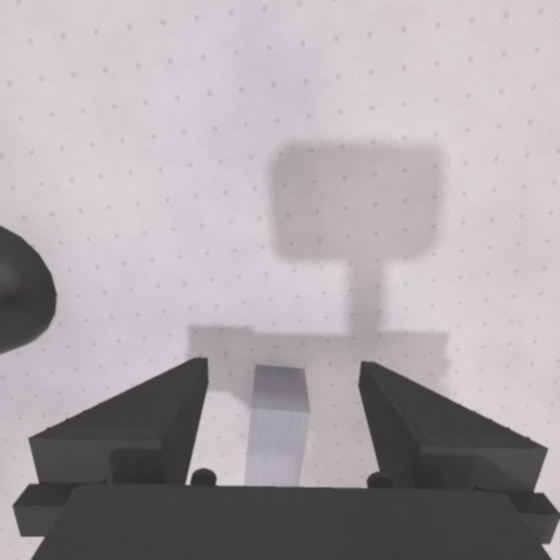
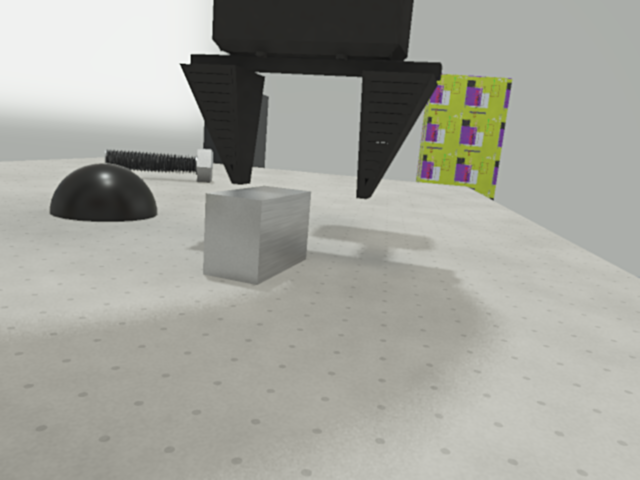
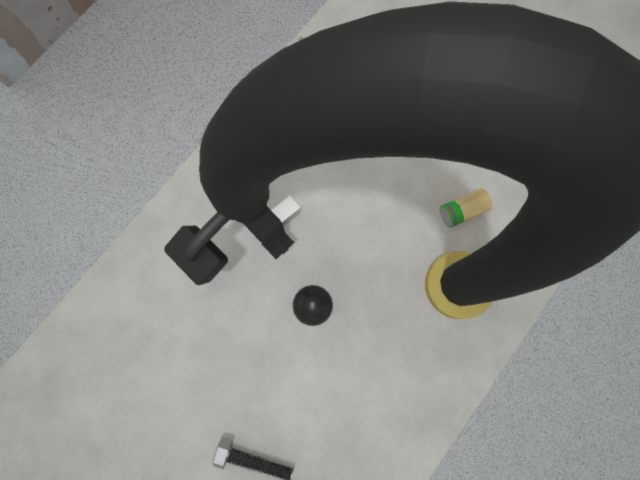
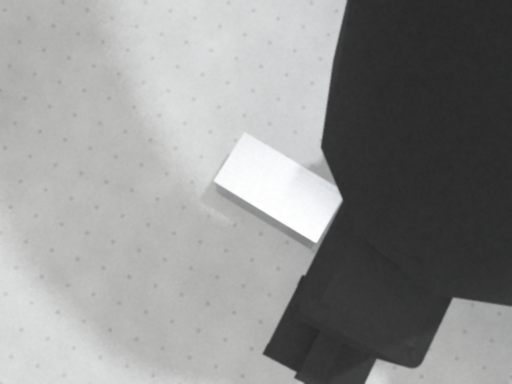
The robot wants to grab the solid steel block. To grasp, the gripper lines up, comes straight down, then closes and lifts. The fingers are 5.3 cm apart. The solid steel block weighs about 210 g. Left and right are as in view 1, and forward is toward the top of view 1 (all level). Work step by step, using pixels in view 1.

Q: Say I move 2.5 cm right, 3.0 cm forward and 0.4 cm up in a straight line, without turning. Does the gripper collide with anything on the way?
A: Path of the gripper's tip: [284, 372] to [365, 294]
Height above the table: 2.7 cm to 3.1 cm
Nothing is in the way.
Answer: No.
